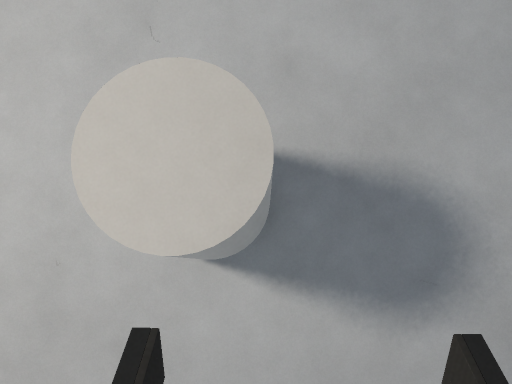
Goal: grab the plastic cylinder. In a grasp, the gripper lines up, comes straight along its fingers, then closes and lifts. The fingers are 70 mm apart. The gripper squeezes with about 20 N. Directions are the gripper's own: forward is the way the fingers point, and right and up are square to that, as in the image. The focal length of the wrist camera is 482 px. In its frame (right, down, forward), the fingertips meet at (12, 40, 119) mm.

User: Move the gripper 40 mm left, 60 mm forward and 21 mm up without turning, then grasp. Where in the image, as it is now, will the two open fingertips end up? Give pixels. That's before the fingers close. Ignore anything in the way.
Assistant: (75, 172) and (280, 175)

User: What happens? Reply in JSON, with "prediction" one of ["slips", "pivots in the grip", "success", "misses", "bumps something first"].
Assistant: {"prediction": "success"}

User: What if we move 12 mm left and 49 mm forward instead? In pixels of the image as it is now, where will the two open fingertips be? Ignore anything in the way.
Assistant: (154, 245) and (361, 248)
